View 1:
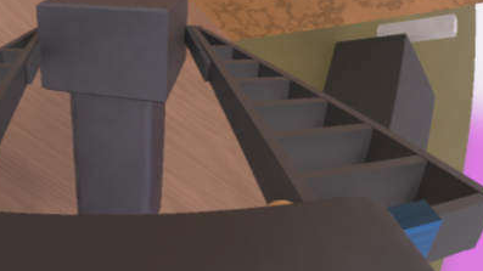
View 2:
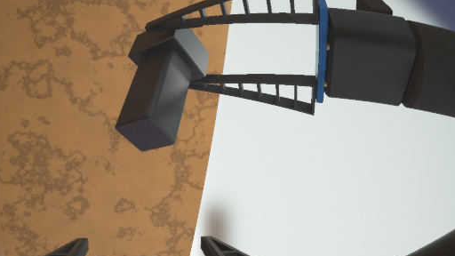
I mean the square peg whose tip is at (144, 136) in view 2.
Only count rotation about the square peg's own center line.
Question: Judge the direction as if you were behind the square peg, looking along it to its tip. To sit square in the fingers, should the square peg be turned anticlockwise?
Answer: Yes
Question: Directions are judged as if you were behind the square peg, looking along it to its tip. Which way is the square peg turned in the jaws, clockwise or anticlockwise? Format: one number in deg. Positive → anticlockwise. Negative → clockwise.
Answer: -17
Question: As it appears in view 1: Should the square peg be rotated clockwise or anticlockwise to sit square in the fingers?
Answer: Anticlockwise
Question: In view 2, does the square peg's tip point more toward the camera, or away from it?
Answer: Toward
